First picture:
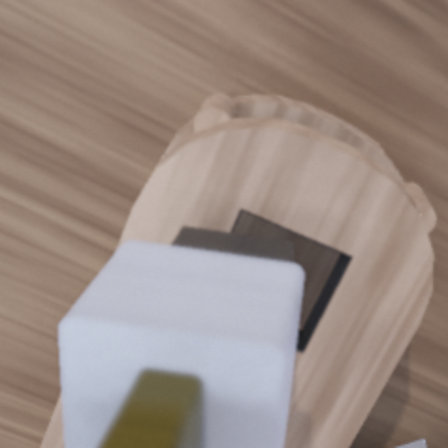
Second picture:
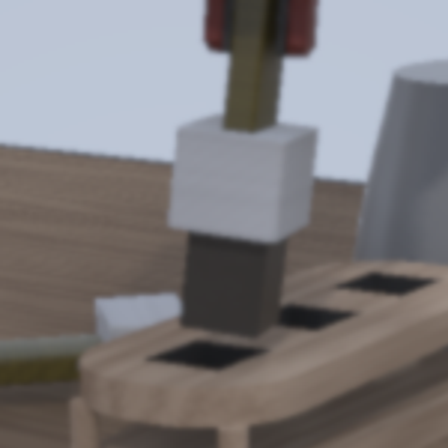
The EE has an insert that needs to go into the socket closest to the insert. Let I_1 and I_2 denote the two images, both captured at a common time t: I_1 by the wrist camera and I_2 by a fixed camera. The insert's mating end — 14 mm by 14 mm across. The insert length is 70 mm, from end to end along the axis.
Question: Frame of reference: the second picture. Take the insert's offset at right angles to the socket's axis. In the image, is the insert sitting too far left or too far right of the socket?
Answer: Right

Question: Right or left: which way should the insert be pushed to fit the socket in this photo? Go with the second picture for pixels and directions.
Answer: It should be pushed to the left.

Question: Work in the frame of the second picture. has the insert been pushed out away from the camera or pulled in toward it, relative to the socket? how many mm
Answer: pulled in toward the camera, 3.8 mm

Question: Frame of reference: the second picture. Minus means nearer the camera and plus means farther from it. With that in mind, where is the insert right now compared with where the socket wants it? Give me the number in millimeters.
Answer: -3.8 mm

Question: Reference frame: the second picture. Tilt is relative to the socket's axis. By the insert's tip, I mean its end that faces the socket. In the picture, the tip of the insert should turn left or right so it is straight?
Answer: right
